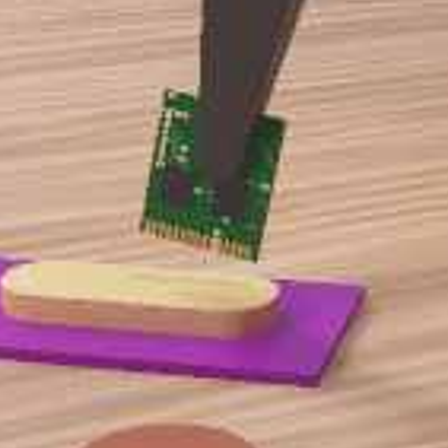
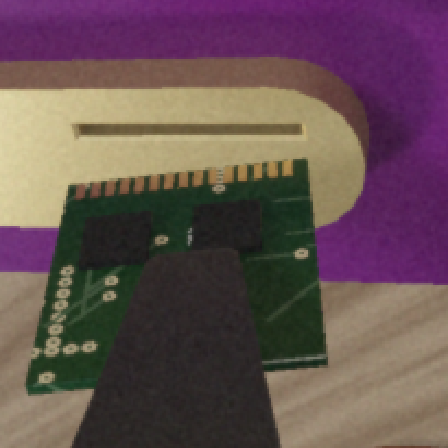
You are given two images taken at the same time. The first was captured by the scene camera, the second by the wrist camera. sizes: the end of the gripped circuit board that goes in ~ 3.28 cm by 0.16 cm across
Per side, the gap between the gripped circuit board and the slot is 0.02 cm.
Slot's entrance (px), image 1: [190, 280]
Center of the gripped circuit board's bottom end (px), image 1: [198, 246]
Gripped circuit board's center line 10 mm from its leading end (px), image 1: [205, 211]
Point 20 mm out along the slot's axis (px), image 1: [188, 209]
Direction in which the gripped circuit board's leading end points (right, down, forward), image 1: [-0.21, 0.92, 0.33]
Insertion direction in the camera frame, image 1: [0.00, 0.93, 0.38]
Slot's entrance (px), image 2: [186, 132]
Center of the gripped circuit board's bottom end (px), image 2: [187, 175]
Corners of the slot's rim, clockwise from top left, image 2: [76, 126], [300, 126], [302, 138], [79, 138]
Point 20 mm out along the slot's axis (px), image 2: [153, 224]
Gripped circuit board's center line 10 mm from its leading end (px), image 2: [185, 218]
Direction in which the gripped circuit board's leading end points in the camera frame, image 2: [0.00, -0.57, 0.82]
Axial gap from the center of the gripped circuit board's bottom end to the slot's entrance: 9.8 mm
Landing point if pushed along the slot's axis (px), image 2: [202, 131]
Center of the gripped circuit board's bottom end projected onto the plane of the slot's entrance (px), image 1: [199, 281]
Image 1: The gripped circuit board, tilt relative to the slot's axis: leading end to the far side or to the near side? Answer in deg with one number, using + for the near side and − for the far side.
+0.9
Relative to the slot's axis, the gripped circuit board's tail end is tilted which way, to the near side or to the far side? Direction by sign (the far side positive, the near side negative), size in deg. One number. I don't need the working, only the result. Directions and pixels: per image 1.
+0.9
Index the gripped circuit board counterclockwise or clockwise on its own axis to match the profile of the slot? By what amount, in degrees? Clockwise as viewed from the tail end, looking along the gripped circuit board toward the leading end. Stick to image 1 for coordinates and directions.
0.0°
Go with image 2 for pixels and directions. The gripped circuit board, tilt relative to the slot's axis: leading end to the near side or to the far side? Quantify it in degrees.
Far side, 9.0°
